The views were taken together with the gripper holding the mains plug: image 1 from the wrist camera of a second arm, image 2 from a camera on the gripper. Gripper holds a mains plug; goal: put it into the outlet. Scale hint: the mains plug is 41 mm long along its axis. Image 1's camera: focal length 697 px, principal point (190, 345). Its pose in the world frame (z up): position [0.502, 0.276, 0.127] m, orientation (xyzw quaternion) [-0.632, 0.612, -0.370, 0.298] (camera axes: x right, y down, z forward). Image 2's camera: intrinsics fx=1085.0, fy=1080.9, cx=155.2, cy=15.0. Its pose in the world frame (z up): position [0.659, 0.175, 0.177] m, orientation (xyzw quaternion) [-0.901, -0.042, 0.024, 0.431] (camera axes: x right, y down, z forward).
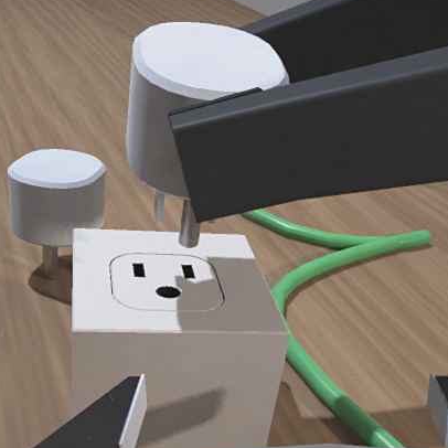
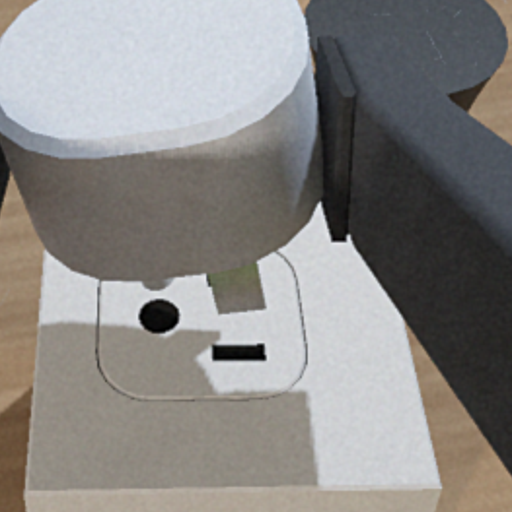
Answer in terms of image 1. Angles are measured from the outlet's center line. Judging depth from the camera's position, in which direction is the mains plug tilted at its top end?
Toward the camera's position
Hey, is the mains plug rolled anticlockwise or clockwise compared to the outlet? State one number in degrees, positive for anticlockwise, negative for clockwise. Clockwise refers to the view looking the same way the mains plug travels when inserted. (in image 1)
-1
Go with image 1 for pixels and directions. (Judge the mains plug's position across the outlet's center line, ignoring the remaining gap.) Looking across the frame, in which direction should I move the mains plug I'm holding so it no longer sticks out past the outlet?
To the left.
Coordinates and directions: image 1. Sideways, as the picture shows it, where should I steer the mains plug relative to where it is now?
Further left
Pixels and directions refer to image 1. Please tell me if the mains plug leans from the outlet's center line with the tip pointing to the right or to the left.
left
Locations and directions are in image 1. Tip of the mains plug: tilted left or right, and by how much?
Left by 2°
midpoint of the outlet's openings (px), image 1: (165, 280)
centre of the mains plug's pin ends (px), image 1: (185, 228)
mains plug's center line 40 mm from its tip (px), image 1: (210, 61)
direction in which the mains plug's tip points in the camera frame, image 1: [-0.13, 0.72, 0.68]
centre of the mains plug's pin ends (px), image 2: (201, 273)
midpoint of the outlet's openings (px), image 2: (199, 315)
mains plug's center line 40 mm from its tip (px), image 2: (143, 52)
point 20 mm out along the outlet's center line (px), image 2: (202, 224)
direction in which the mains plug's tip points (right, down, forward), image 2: [0.18, 0.76, 0.62]
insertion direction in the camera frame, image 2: [0.01, 0.78, 0.63]
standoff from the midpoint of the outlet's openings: 14 mm
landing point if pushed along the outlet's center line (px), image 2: (199, 336)
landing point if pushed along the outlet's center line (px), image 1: (180, 281)
